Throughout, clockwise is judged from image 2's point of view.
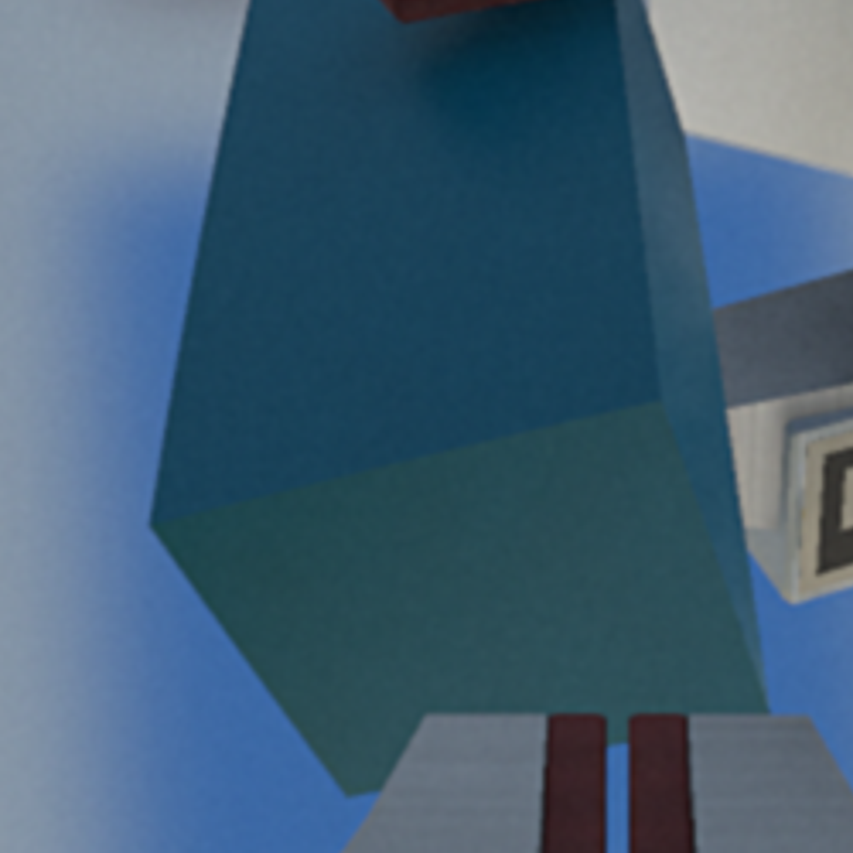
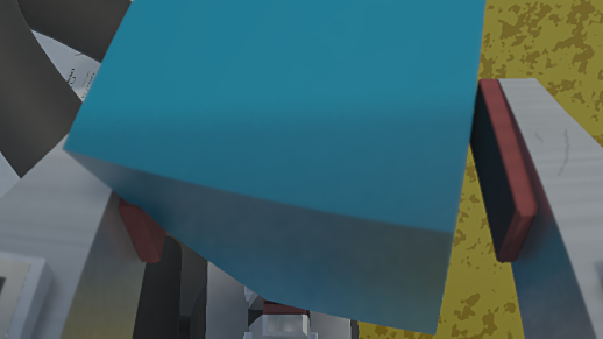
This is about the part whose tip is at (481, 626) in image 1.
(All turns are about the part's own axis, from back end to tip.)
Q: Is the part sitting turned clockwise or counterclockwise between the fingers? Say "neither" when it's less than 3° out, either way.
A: clockwise
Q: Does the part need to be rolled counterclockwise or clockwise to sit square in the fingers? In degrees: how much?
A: counterclockwise, 14°
